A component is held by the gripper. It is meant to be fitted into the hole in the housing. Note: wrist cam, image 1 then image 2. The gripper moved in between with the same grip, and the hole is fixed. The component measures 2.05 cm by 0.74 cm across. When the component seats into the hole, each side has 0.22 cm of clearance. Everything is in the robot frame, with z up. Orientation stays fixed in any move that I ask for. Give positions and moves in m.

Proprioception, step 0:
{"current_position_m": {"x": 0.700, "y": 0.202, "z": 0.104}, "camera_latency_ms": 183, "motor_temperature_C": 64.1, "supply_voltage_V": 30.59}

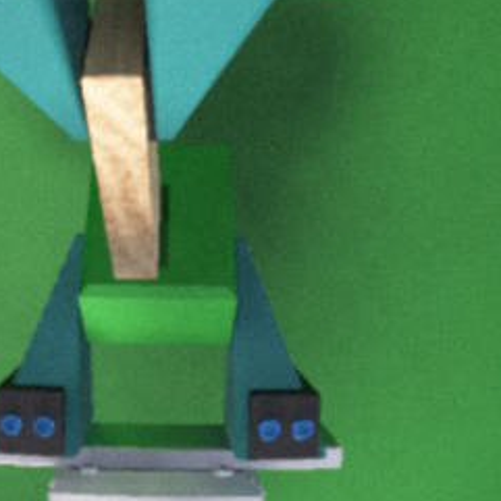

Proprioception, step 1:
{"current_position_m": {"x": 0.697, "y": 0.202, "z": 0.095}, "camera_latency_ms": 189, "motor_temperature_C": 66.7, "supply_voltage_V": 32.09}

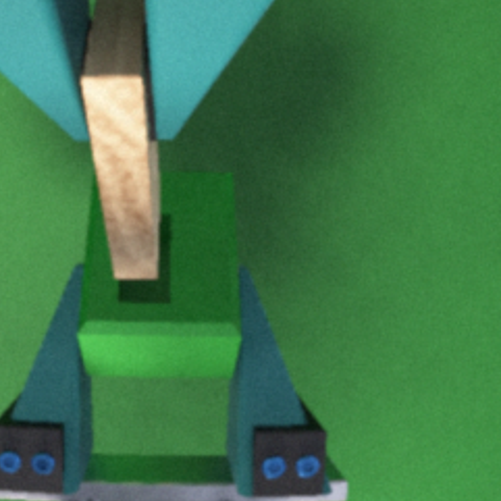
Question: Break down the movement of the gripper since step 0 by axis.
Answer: {"x": -0.003, "y": 0.000, "z": -0.009}
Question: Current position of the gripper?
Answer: {"x": 0.697, "y": 0.202, "z": 0.095}
